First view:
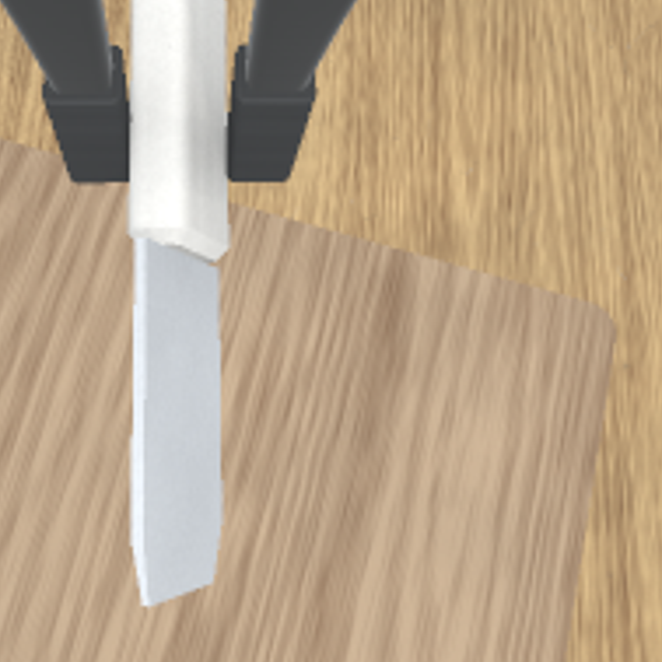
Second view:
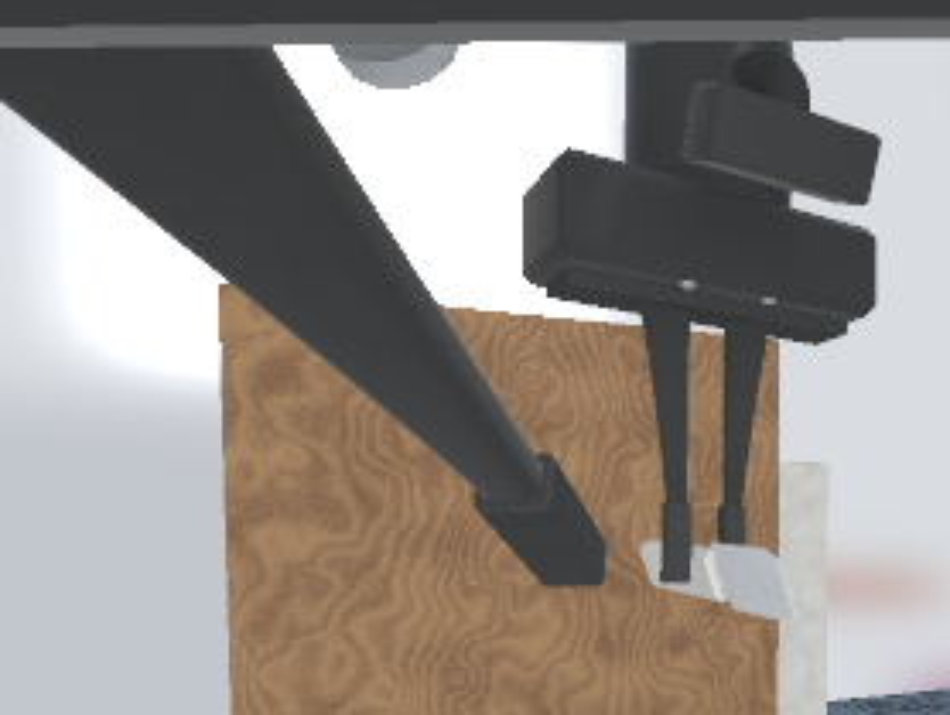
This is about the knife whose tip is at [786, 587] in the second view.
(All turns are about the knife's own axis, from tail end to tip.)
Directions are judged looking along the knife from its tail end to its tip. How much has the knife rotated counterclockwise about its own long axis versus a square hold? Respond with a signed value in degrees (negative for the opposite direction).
-23
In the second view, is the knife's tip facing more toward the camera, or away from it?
toward
